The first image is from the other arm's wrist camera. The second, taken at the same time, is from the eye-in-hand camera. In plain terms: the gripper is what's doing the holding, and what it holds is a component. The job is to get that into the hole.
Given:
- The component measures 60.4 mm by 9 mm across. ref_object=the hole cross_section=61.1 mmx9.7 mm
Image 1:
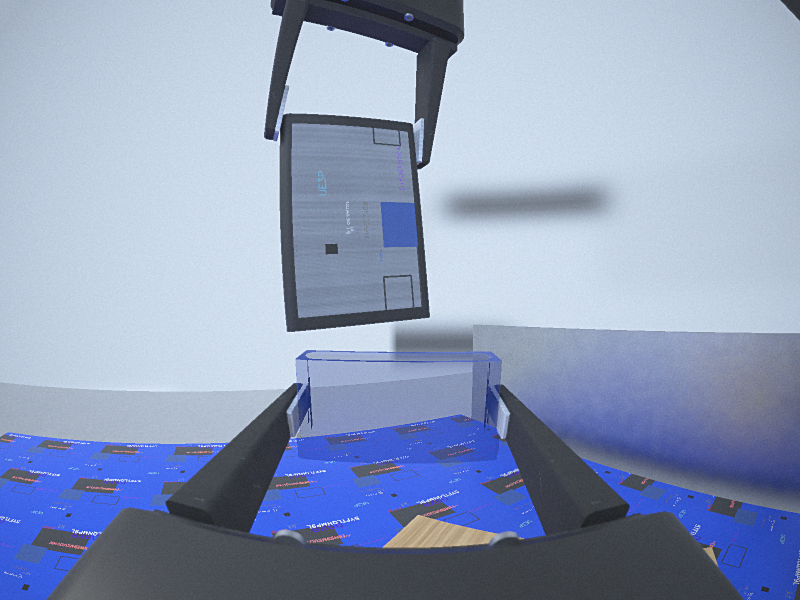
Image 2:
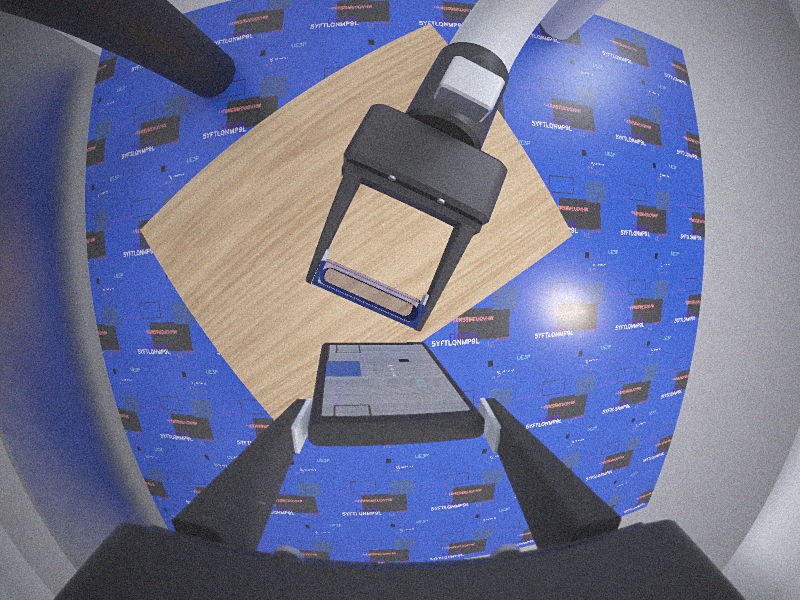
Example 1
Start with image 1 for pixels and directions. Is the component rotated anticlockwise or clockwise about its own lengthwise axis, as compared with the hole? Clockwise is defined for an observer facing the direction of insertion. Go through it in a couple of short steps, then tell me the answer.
Across its leading end, its midline runs from (287, 331) to (427, 317)
Matched to the hole, that would run from (290, 329) to (436, 318)
So it's rolled about 23° anticlockwise
Answer: Anticlockwise

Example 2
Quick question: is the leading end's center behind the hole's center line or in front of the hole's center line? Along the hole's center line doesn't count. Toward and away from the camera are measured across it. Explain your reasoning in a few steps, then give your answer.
Leading end at (361, 324), hole at (398, 356)
Gap along the axis ≈ 7.0 mm
Pushed straight in, it lands at (361, 341)
Its miss has a component of 15.2 px away from the viewer
Scale that way ≈ 0.56 px/mm
Offset = 15.2 / 0.56 = 27.1 mm
Answer: Behind

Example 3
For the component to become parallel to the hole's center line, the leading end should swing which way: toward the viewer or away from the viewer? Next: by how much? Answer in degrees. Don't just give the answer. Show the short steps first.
If it were straight, the component would be seen about 82° from end-on
It's seen about 86° from end-on
Its tail end leans 86 - 82 = 4° away from the viewer, so its leading end points toward the viewer
Answer: 4° away

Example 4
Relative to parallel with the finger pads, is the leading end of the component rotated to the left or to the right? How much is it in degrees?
8° right

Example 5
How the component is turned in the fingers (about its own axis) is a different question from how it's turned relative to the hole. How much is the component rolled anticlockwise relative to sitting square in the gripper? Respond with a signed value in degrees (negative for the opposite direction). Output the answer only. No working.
-2

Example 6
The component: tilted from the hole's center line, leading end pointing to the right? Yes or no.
Yes
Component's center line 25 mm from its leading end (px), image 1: (356, 262)
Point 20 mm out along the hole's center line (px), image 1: (399, 296)
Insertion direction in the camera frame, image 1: [-0.01, 1.00, 0.07]
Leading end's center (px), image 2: (375, 350)
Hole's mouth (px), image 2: (369, 295)
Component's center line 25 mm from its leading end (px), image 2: (379, 365)
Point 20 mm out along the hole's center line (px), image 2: (370, 298)
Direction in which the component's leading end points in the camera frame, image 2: [-0.16, -0.18, 0.97]
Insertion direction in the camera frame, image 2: [-0.11, -0.09, 0.99]
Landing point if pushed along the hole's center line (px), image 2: (374, 347)

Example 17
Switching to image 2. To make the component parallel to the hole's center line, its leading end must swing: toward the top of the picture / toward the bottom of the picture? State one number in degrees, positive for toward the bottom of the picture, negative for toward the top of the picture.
5

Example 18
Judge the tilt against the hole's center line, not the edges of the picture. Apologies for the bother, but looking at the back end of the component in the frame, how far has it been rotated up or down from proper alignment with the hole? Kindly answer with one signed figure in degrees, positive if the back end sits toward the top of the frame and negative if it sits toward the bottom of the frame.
-5°
